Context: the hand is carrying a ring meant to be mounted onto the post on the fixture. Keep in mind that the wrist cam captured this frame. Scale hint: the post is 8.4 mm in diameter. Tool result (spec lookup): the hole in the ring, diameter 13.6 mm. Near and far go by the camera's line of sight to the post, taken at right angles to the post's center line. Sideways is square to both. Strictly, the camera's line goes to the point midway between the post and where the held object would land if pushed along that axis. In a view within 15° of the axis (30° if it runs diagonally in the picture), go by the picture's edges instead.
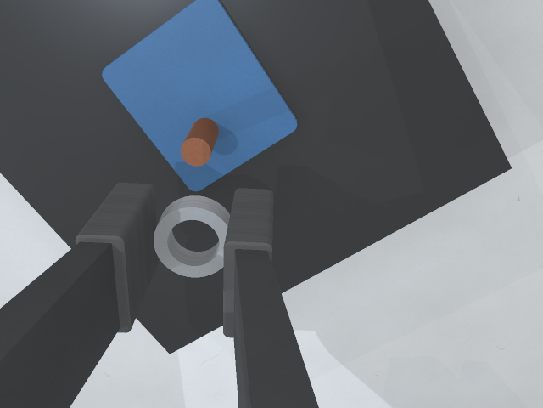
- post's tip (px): (195, 152)
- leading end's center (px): (197, 229)
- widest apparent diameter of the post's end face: 31 px
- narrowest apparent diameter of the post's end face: 28 px
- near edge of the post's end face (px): (200, 138)
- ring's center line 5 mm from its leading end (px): (194, 238)
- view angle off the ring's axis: 27°
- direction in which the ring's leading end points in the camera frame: [-0.01, -0.40, 0.92]

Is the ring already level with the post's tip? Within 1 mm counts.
no
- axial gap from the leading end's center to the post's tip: 9 mm
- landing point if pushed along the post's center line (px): (201, 214)

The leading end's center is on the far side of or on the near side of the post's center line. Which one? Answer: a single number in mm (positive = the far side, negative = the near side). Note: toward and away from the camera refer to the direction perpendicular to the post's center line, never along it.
18

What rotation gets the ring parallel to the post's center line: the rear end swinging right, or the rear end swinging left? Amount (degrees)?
left, 1°

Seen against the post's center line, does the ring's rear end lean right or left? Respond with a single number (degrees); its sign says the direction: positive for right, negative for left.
1
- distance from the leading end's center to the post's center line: 19 mm
